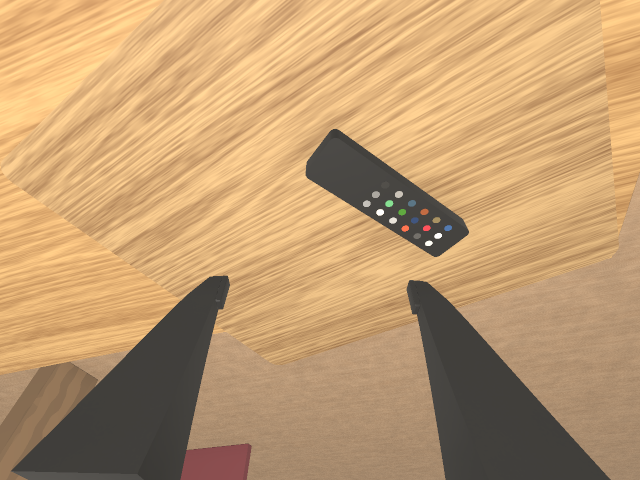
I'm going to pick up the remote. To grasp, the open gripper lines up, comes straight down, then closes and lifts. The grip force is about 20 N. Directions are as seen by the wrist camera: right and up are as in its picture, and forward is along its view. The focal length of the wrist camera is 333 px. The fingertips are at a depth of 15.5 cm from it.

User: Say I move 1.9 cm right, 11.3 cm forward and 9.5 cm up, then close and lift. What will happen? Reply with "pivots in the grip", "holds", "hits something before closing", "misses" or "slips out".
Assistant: slips out

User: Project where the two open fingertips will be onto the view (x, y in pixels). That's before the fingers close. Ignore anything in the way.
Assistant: [291, 144] and [394, 147]
